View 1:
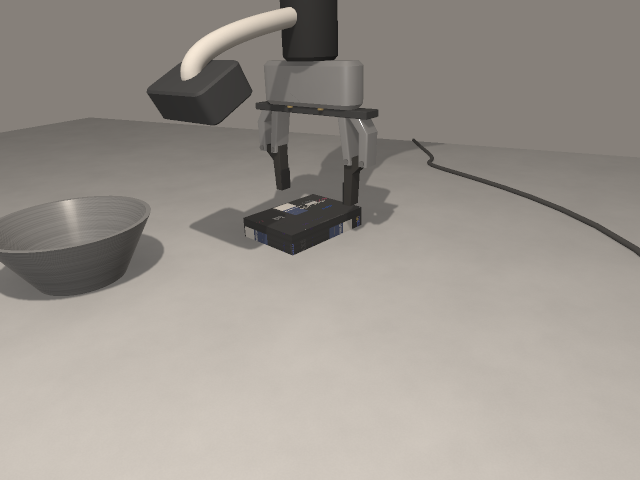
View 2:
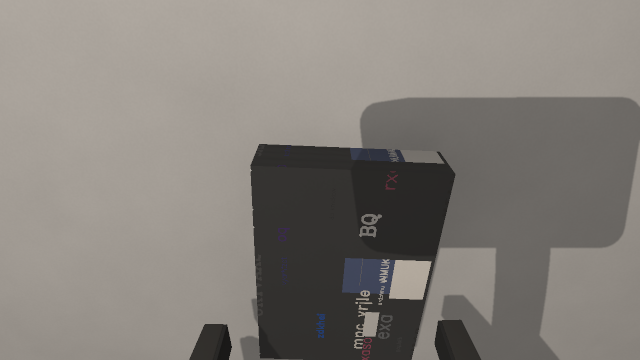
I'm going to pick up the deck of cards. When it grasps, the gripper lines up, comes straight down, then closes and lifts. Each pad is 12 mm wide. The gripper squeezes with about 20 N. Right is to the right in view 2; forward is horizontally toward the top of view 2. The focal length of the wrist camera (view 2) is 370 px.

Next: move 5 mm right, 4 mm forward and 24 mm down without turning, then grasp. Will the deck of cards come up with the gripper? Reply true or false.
true
